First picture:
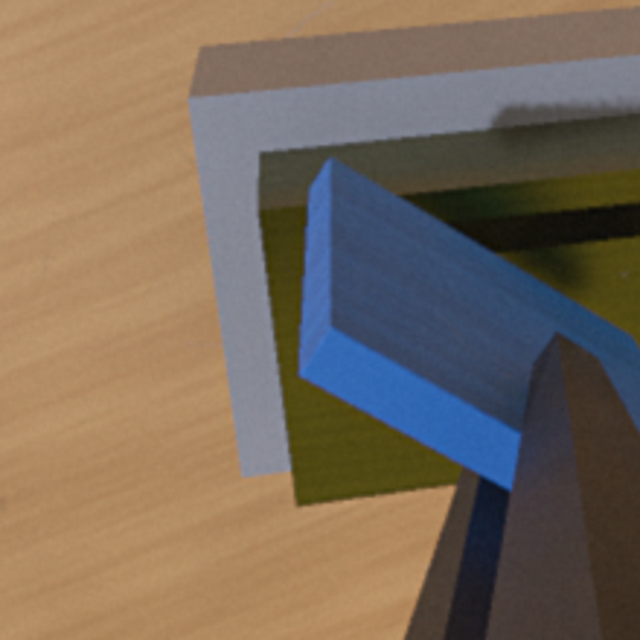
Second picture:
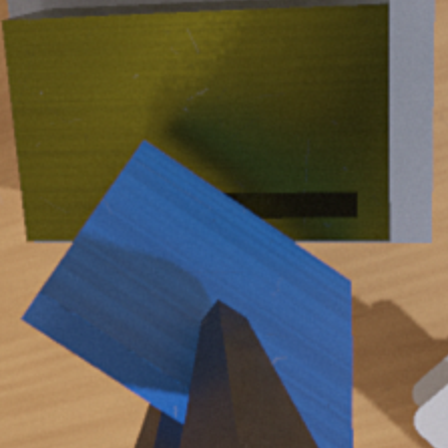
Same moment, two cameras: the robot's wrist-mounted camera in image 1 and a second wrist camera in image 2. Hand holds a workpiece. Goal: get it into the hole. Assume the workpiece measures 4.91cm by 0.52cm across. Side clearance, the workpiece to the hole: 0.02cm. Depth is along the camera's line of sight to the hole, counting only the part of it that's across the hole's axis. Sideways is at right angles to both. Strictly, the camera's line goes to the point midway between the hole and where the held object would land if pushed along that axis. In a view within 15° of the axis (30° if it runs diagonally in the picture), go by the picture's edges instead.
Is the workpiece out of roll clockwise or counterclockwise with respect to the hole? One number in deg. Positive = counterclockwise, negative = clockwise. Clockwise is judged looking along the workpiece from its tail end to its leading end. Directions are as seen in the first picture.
-37

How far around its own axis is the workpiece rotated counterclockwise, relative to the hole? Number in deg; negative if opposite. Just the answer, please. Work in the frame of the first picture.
-37

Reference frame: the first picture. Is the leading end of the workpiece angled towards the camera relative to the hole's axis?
No

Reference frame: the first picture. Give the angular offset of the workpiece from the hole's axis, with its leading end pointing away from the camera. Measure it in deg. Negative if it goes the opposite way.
4

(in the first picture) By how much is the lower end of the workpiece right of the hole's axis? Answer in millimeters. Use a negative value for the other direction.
-2

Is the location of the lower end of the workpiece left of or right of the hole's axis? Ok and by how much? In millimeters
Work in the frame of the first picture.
Left, 2 mm
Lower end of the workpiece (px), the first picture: (475, 264)
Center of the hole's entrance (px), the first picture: (482, 237)
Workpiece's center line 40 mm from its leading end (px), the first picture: (512, 368)
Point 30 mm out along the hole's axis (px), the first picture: (516, 317)
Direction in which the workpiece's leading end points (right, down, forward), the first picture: [-0.14, -0.25, 0.96]
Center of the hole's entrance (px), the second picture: (236, 205)
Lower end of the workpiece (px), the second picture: (241, 220)
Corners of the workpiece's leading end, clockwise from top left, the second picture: (144, 139), (351, 280), (335, 299), (130, 160)
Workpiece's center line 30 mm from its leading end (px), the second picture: (223, 284)
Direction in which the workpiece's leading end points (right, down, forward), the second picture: [0.14, -0.36, 0.92]
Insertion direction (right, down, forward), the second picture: [0.17, -0.29, 0.94]
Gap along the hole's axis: 11 mm
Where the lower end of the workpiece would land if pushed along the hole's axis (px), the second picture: (248, 206)
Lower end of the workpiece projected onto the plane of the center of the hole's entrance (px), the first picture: (465, 238)

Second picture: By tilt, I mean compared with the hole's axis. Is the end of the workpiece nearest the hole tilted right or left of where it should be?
left

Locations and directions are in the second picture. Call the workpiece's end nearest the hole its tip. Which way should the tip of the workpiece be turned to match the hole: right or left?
Right
